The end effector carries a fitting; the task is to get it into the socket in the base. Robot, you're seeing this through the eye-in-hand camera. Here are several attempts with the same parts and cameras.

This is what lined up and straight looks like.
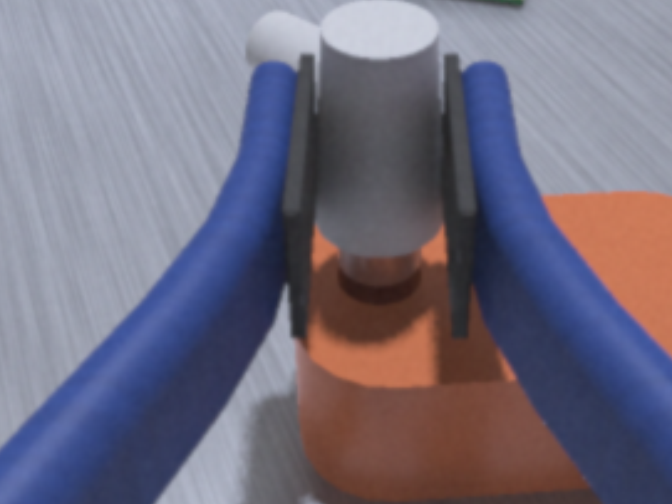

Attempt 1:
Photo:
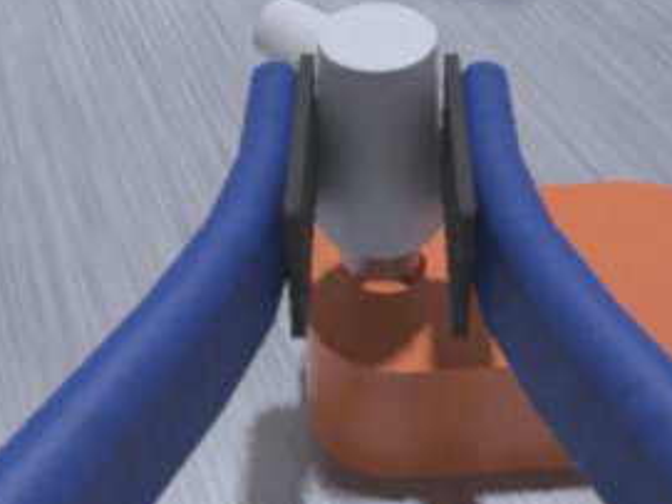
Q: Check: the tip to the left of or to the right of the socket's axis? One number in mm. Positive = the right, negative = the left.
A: -0.7
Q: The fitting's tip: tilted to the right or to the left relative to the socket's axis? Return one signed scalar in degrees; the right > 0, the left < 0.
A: 1
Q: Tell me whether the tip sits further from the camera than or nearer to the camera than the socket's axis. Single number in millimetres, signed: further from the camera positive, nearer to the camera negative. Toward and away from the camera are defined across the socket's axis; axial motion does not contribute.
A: -4.0

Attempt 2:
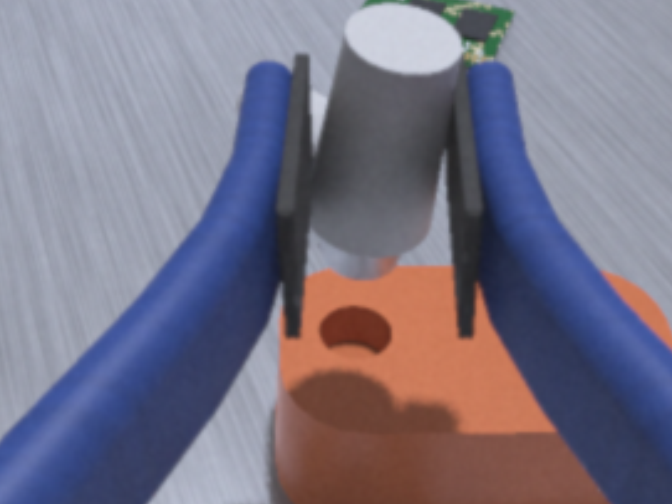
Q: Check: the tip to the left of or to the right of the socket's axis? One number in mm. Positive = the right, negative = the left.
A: -0.6
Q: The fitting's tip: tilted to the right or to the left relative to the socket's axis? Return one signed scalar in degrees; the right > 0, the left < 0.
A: -4
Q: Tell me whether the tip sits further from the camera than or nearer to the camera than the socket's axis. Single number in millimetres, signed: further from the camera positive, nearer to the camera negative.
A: -9.7
